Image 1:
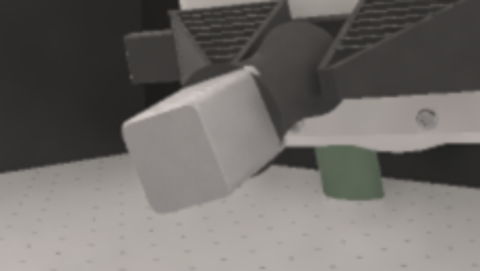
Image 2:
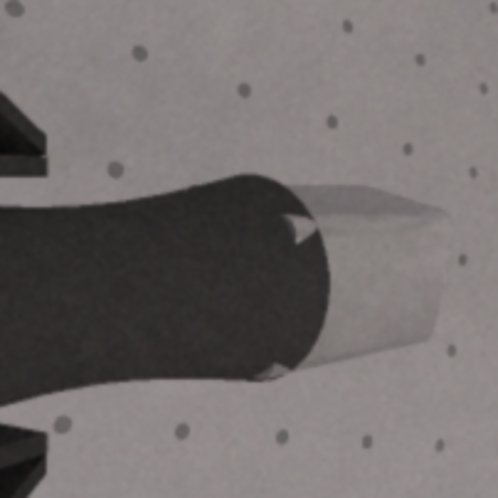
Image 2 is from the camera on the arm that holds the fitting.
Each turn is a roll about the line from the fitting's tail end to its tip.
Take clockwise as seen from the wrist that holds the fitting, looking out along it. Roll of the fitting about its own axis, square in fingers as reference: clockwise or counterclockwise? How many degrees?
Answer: clockwise, 13.5 degrees

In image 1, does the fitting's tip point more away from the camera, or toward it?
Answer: toward

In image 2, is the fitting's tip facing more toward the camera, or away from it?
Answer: away

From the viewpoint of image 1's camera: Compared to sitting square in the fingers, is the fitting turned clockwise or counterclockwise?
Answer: counterclockwise
